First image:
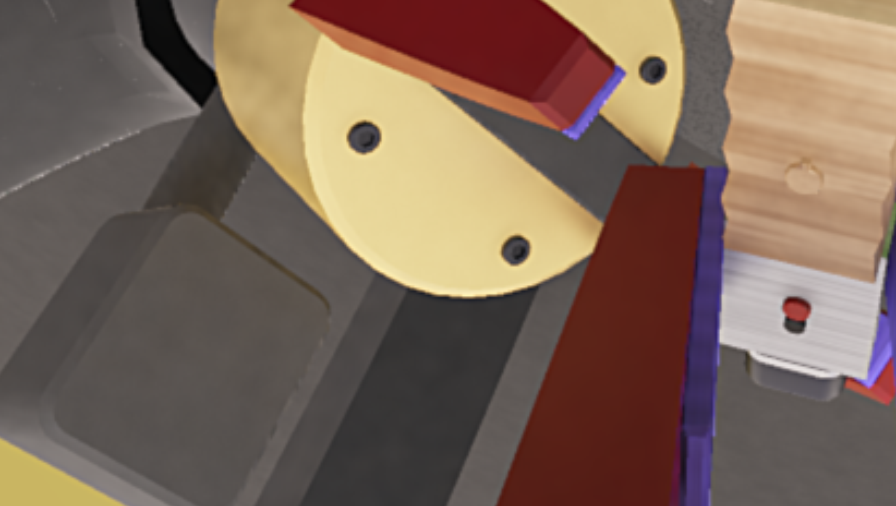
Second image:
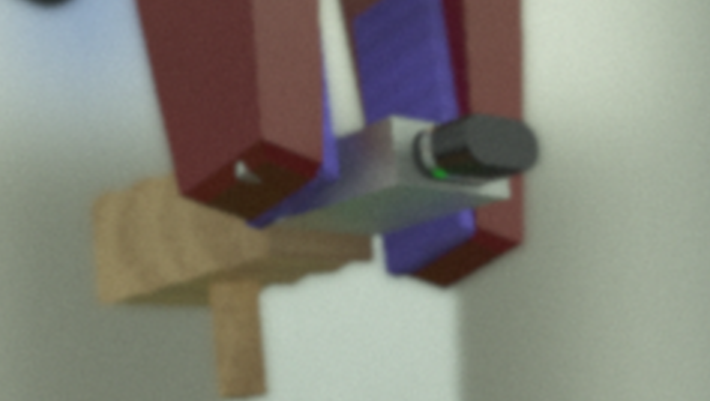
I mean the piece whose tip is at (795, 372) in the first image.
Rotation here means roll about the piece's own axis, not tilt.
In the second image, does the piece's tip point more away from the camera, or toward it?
toward
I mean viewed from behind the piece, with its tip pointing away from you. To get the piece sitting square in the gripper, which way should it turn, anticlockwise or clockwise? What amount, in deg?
anticlockwise, 13°
